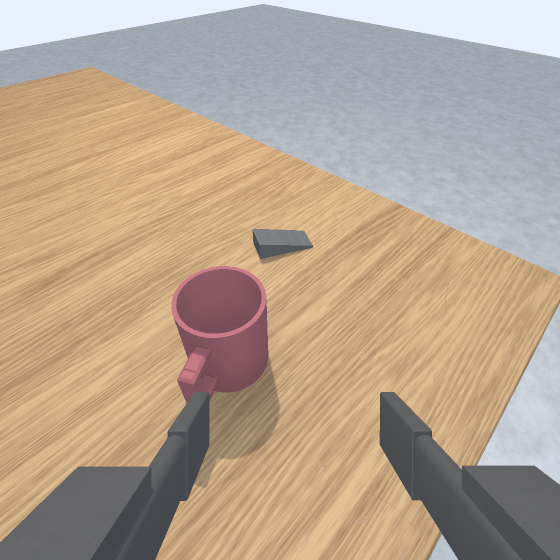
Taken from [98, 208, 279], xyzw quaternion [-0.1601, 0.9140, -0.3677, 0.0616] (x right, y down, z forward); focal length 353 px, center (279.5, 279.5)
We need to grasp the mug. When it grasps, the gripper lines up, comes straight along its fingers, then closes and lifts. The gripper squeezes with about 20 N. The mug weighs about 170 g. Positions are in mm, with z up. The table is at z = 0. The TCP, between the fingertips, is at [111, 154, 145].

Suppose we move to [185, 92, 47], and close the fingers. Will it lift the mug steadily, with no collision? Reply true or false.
true

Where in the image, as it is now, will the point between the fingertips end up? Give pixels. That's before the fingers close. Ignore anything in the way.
[220, 360]

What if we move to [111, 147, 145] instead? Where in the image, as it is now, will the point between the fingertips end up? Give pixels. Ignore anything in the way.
[299, 403]

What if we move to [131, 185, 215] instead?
[158, 387]
